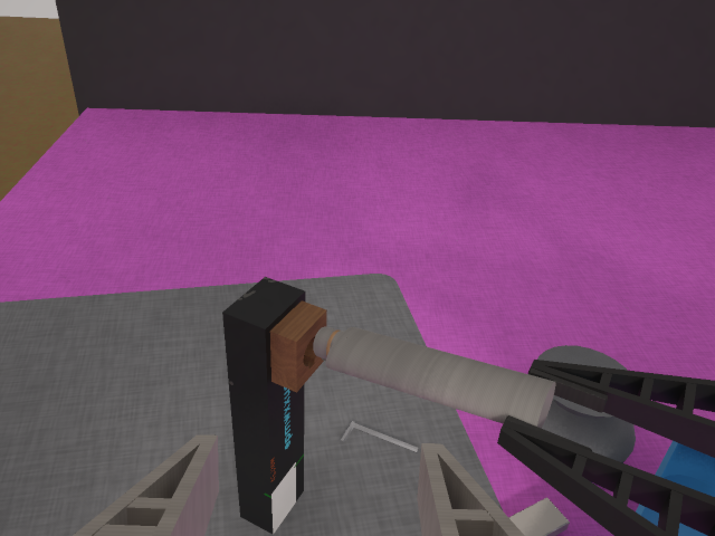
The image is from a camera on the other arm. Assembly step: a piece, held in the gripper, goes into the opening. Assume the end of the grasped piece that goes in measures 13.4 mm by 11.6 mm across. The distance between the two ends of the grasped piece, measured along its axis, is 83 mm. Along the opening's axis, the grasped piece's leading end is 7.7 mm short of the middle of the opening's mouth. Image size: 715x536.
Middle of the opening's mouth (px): (312, 351)
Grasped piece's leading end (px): (321, 341)
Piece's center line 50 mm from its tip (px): (447, 378)
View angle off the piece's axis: 60 degrees
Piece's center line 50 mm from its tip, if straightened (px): (448, 390)
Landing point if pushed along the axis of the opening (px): (303, 334)
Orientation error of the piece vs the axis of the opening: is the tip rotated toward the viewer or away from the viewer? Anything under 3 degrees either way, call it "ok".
Away
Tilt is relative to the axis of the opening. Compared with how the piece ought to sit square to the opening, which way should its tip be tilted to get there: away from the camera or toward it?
Toward it
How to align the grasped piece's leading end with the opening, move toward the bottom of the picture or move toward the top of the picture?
Down
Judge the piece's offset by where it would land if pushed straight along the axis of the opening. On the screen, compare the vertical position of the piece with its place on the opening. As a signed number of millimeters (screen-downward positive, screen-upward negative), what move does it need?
+4.8 mm
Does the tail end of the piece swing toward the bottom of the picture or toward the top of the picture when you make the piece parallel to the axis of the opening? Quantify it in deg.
Down, 4 degrees
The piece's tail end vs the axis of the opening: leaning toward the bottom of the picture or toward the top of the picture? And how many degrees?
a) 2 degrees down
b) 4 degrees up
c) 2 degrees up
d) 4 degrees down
b
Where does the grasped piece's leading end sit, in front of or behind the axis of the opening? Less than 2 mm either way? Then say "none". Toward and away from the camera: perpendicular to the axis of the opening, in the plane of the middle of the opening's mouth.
In front
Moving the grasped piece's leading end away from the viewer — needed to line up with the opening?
Yes
